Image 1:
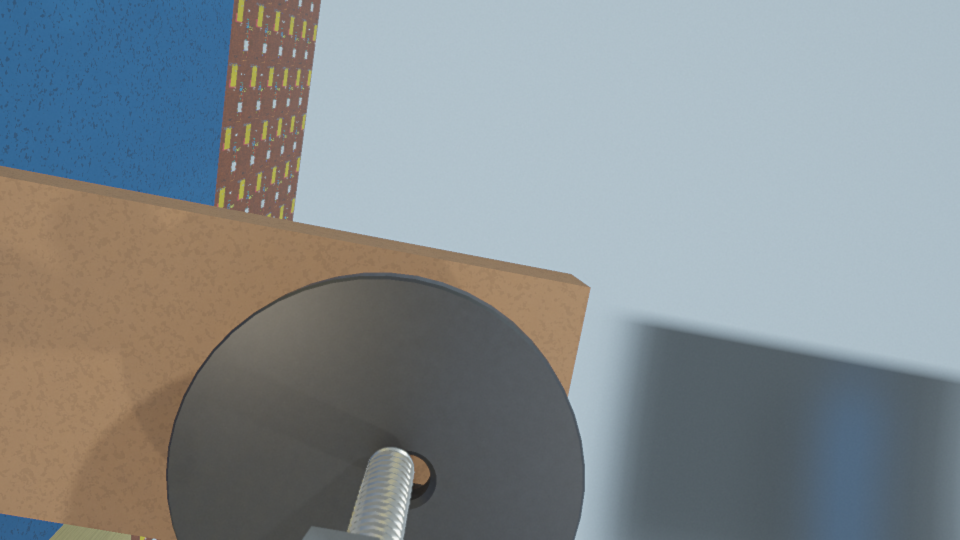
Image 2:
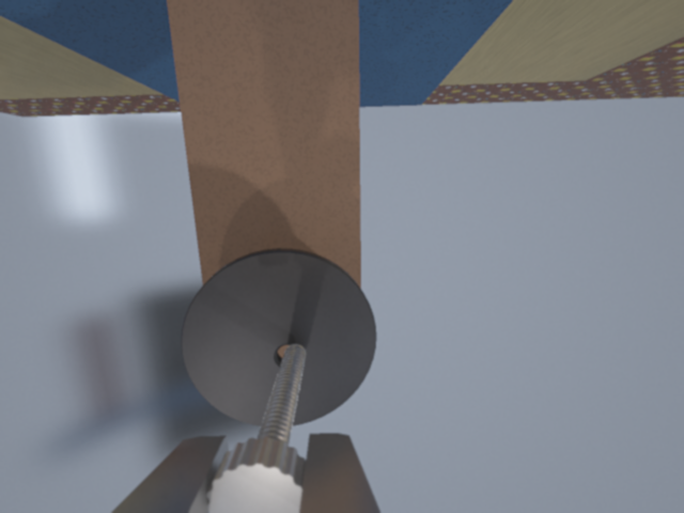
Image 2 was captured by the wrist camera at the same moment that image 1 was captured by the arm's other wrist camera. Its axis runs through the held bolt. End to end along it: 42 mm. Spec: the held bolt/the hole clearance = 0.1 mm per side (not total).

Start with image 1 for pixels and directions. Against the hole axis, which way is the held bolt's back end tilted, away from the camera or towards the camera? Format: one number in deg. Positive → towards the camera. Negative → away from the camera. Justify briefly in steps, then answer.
If it were straight, the held bolt would be seen about 23° from end-on
It's seen about 30° from end-on
Its back end leans 30 - 23 = 7° away from the camera, so its tip points towards the camera
Answer: -7

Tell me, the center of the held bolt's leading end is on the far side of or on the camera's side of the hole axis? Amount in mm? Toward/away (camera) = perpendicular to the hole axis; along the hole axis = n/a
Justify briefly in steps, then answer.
Image 1: tip at [391, 467], hole at [405, 480]
Image 2: tip at [295, 353], hole at [287, 356]
Let g be the gap along the axis, d the offset away from image 1's camera, and s the offset to the right in image 1
s ≈ -2.2 mm
In image 1 it looks -1.2 mm out along the axis: 0.4 g + 0.92 d + 0.03 s = -1.2
In image 2 it looks -0.9 mm out along the axis: 0.5 g + 0.08 d + 0.86 s = -0.9
Solving: g = 2.3 mm, d = -2.3 mm
Answer: camera's side, 2.3 mm
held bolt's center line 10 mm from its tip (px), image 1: [380, 512]
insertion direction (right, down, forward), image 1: [-0.03, -0.10, 0.99]
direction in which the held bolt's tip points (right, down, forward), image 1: [-0.01, -0.22, 0.98]
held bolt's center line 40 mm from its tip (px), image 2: [260, 490]
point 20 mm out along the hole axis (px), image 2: [284, 403]
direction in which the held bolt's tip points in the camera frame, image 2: [-0.01, -0.22, 0.98]
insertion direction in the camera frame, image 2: [-0.13, -0.22, 0.97]
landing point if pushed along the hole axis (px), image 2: [295, 348]
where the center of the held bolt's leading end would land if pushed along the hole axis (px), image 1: [392, 460]

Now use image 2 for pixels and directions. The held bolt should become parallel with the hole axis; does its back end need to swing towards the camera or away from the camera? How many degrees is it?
towards, 1°

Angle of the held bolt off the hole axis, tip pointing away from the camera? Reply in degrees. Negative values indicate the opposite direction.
-1

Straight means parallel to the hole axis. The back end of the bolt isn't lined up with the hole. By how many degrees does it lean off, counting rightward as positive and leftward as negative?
-7°

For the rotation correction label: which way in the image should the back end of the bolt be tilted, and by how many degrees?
Right, 7°
